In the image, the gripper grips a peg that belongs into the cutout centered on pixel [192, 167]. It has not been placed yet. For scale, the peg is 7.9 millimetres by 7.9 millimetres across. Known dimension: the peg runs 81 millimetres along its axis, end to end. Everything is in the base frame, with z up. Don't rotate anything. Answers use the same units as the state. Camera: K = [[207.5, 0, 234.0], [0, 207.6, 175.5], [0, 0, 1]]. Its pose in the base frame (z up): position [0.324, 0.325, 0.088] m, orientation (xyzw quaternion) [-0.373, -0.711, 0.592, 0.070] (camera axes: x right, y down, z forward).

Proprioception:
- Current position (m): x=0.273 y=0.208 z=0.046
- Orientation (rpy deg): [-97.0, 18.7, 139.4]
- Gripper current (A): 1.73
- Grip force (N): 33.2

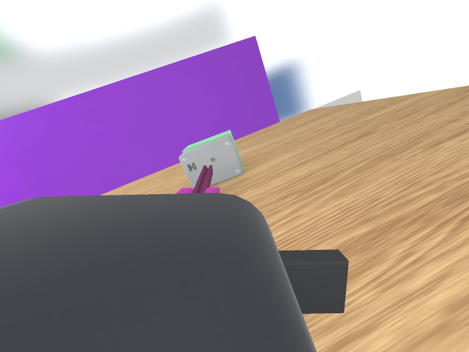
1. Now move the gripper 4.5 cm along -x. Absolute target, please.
x=0.228 y=0.208 z=0.046
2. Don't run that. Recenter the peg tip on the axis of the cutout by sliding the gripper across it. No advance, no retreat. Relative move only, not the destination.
x=0.016 y=-0.013 z=0.002
